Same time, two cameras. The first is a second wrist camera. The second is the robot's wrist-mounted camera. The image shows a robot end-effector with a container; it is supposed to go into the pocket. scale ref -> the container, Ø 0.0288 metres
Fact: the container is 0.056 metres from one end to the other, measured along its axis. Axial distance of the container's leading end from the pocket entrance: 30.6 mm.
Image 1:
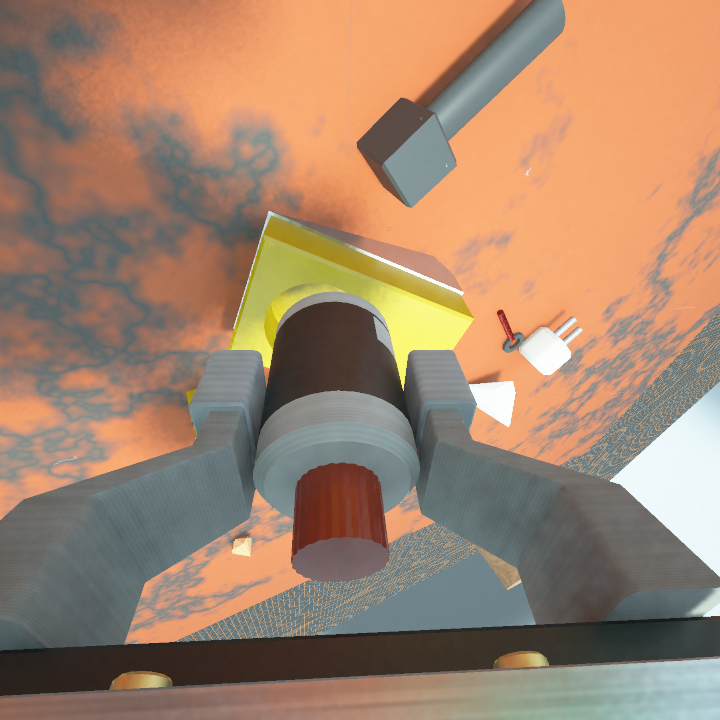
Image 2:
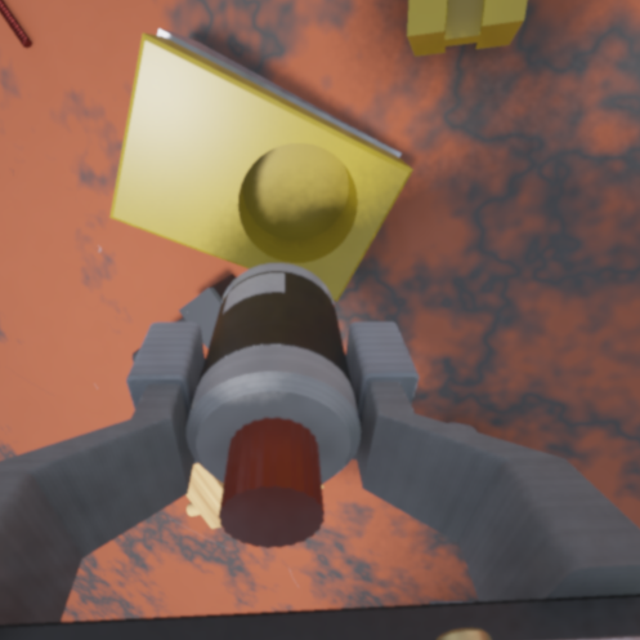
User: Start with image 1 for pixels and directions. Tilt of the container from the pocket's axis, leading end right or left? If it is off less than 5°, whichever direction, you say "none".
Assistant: none

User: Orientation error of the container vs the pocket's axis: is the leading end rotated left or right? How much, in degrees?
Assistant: left, 1°

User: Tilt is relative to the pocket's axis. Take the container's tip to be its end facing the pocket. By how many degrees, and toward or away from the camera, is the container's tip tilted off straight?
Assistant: 2 degrees, toward the camera.

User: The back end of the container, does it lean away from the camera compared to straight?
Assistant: Yes

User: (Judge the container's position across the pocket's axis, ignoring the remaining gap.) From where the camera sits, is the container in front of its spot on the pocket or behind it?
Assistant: in front

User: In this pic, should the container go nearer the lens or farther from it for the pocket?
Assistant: Farther

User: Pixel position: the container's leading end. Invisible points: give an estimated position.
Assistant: [333, 337]

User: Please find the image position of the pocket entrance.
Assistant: [316, 330]

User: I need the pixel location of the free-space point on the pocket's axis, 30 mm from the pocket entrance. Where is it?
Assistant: [312, 386]

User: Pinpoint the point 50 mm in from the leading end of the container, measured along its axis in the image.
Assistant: [339, 521]

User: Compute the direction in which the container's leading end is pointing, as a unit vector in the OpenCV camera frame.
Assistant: [-0.07, -0.63, 0.78]

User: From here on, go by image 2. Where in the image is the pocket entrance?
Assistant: [298, 208]

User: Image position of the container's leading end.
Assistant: [278, 312]

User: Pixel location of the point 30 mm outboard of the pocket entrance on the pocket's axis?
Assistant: [304, 249]

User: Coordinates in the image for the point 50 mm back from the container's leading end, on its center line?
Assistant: [273, 480]

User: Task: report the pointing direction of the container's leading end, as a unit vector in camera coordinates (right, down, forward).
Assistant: [-0.03, -0.54, 0.84]

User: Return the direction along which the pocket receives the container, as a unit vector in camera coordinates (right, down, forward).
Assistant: [-0.05, -0.58, 0.81]

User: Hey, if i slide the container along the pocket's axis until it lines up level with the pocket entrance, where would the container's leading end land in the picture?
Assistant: [278, 260]

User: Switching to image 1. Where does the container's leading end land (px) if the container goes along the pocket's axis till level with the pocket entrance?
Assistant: [332, 285]

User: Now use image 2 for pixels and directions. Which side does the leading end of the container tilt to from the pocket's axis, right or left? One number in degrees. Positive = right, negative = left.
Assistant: +1

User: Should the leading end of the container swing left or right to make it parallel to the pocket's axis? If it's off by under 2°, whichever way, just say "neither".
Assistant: neither
